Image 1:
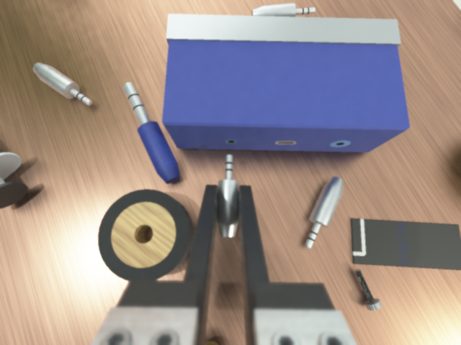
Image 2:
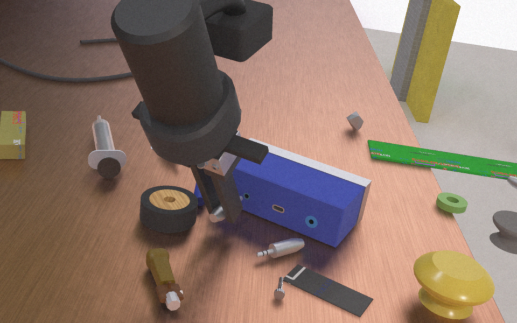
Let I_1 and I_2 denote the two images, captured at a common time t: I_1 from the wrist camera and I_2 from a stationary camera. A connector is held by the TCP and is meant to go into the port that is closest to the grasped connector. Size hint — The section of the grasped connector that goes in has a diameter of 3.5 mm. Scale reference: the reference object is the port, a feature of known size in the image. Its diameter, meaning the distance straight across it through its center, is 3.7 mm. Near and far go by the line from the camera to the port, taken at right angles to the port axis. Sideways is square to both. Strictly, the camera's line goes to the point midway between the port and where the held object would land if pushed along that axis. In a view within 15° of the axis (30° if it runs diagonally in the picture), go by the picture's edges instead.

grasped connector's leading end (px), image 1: (229, 154)
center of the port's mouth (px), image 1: (231, 141)
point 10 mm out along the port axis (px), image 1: (230, 160)
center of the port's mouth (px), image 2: (246, 196)
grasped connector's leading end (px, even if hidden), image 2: (241, 197)
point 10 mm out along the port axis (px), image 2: (240, 200)
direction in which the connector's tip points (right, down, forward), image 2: [0.48, -0.32, 0.82]
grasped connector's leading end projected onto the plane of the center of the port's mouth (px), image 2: (246, 194)
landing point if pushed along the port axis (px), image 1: (229, 140)
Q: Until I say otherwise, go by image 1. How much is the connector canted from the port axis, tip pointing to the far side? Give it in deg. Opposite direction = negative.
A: 0
